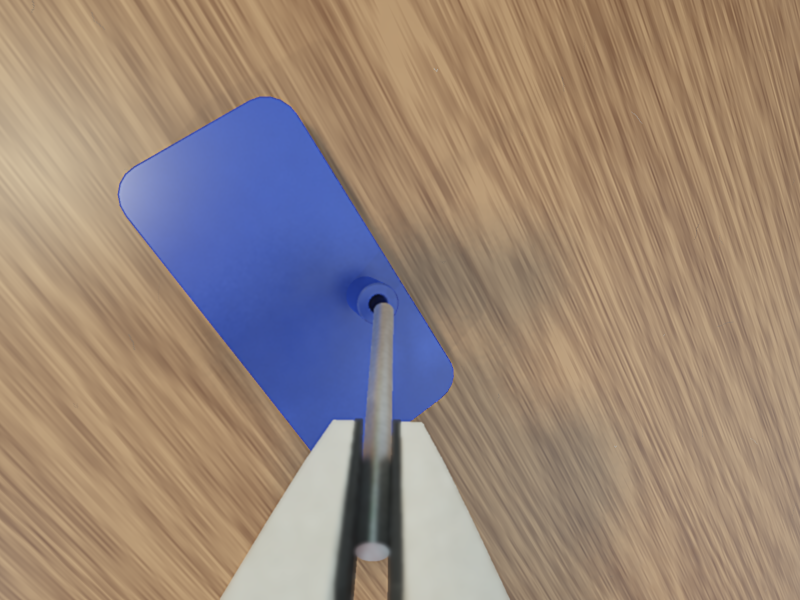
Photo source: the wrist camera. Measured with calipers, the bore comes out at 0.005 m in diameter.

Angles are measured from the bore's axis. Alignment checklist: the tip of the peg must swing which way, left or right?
left
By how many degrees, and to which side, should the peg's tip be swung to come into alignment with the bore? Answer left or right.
15.4 degrees, left
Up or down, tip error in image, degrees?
Up 24.7°
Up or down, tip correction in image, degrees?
Down 24.7°
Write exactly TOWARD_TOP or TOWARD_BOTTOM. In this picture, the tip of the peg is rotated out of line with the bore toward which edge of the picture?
TOWARD_TOP
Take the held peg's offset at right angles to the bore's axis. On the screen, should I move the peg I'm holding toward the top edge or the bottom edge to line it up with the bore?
top
